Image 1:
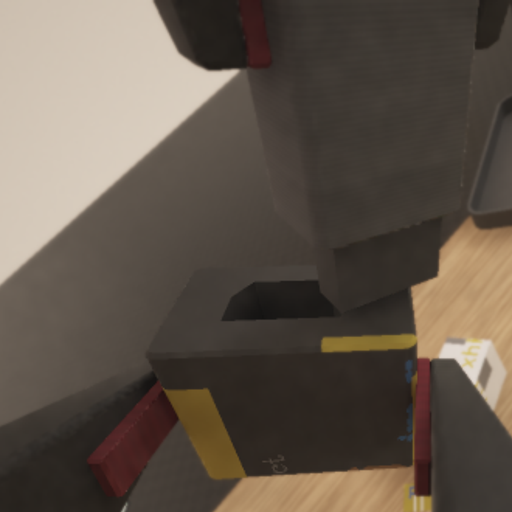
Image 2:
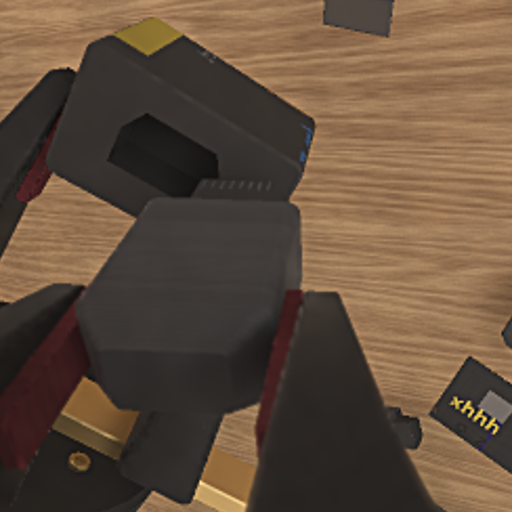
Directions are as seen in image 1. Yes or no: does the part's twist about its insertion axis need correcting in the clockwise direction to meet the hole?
Yes
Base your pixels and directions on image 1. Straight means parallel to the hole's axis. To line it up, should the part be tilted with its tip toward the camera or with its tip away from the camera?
Tilt it 3° with its tip toward the camera.
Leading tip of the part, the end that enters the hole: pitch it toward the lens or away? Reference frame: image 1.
Toward the lens
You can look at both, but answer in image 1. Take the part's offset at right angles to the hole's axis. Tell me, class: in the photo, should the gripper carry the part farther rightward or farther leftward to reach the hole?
It should carry it farther leftward.
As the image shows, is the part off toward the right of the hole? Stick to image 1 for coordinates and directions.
Yes
